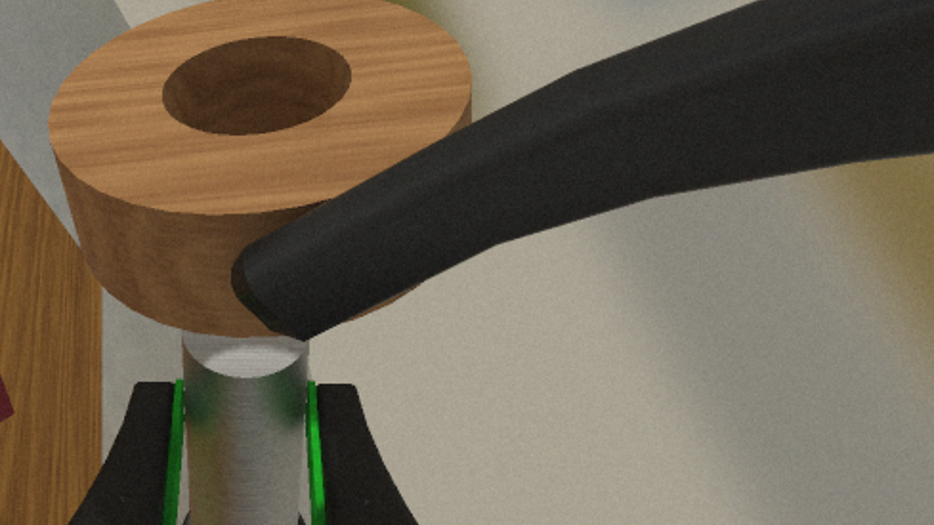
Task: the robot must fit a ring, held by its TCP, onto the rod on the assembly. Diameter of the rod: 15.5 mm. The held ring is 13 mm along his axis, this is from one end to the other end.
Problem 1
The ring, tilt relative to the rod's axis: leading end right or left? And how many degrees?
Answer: 8° right
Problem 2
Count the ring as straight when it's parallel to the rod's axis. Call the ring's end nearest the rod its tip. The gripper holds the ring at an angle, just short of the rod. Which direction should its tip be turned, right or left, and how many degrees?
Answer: Left, 8 degrees
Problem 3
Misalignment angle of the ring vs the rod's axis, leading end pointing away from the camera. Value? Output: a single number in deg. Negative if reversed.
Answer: -2
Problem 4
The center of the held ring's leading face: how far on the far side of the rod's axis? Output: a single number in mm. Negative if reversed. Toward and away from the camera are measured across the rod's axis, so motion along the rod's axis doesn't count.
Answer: -6.0
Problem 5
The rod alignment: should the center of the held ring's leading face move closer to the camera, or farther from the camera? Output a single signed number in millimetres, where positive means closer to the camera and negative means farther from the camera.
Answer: -6.0
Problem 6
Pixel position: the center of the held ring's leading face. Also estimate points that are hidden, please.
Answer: (272,195)
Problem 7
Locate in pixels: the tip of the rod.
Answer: (245,326)
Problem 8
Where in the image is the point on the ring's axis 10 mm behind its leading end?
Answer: (260,110)
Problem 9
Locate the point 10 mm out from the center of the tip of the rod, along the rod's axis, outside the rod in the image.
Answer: (246,264)
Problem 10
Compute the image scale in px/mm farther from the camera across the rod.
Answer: 6.3
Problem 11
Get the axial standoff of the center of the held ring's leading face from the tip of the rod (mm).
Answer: 25.0
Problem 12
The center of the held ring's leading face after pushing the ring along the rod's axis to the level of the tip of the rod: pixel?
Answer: (267,366)
